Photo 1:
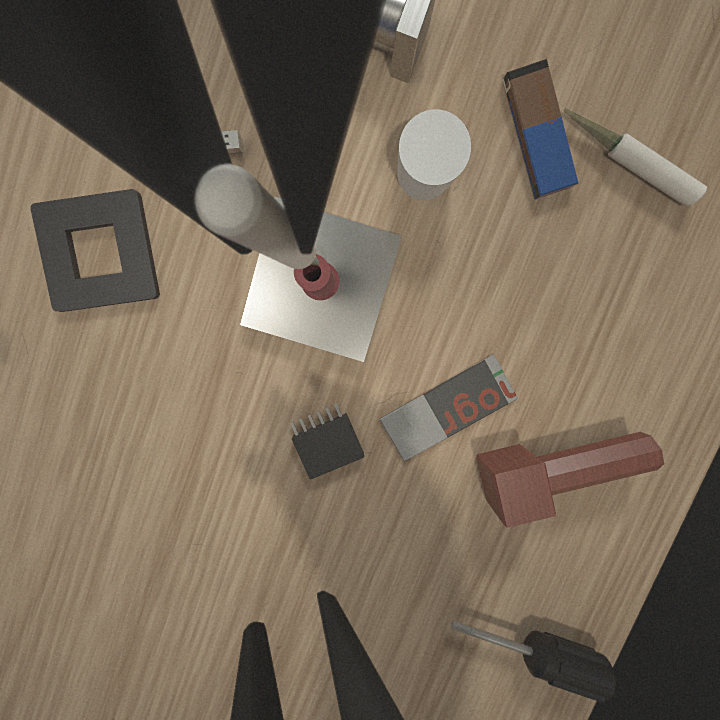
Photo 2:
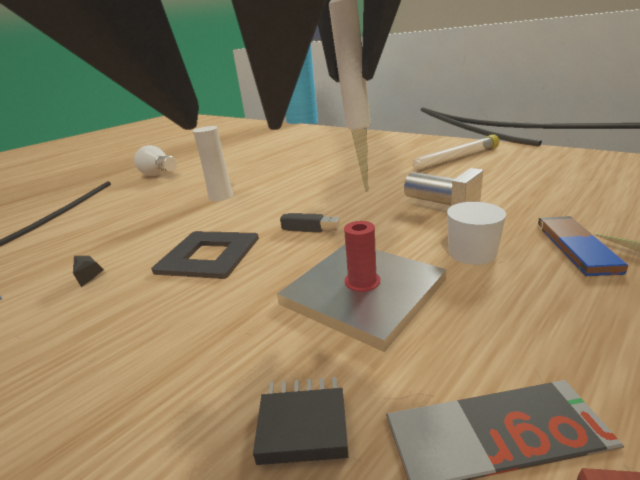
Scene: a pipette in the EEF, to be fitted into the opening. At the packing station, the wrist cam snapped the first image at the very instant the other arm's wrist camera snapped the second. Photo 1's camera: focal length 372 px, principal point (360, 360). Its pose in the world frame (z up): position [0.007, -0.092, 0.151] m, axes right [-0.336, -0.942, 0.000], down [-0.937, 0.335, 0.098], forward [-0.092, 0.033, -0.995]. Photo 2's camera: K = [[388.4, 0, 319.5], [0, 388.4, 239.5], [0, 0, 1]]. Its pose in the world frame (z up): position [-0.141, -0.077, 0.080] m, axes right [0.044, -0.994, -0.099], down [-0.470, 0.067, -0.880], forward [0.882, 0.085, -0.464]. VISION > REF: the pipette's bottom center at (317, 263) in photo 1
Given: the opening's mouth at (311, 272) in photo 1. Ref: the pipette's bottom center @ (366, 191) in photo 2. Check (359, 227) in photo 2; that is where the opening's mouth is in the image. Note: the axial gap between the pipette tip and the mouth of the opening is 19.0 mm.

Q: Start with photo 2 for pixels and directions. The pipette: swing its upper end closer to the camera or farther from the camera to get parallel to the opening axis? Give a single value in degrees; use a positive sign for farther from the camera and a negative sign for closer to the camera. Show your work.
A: If it were straight, the pipette would be seen about 69° from end-on
It's seen about 68° from end-on
Its upper end leans 69 - 68 = 1° closer to the camera, so its bottom points farther from the camera
Final answer: 1

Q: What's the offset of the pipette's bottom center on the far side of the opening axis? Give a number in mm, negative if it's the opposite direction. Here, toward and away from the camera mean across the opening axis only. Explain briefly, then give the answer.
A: Bottom at (366, 191), opening at (359, 227)
Gap along the axis ≈ 19.0 mm
Pushed straight in, it lands at (368, 227)
Its miss has a component of 0.8 px closer to the camera
Scale that way ≈ 0.89 px/mm
Offset = 0.8 / 0.89 = 0.9 mm
Final answer: -0.9

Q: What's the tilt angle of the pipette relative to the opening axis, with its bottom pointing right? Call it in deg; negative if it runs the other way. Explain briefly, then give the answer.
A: Bottom at (366, 191)
50 mm back along its center line: (352, 79)
If it were straight, that would be at (361, 78)
The difference has a component of 9.1 px left
At about 2.44 px/mm, that's 9.1 / 2.44 = 3.7 mm
Its upper end leans asin(3.7 / 50) = 4° that way, so its bottom points right
Final answer: 4

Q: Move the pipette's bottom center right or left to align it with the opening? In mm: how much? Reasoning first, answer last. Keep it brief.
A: Bottom at (366, 191), opening at (359, 227)
Gap along the axis ≈ 19.0 mm
Pushed straight in, it lands at (368, 227)
Its miss has a component of 9.2 px right
Scale that way ≈ 2.03 px/mm
Offset = 9.2 / 2.03 = 4.5 mm
Final answer: Left, 4.5 mm
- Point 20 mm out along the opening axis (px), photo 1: (304, 264)
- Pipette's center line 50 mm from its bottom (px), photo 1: (279, 236)
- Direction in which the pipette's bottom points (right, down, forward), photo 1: [0.07, -0.13, 0.99]
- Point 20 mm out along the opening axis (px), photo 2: (357, 189)
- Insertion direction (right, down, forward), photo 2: [0.10, 0.88, 0.46]
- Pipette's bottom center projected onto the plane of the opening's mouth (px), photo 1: (323, 271)

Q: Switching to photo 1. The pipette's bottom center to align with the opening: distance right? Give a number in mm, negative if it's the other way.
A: -4.6

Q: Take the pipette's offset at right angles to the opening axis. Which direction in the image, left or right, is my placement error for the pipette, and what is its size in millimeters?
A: Right, 4.6 mm

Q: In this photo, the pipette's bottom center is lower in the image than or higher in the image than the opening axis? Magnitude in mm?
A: Higher, 0.5 mm
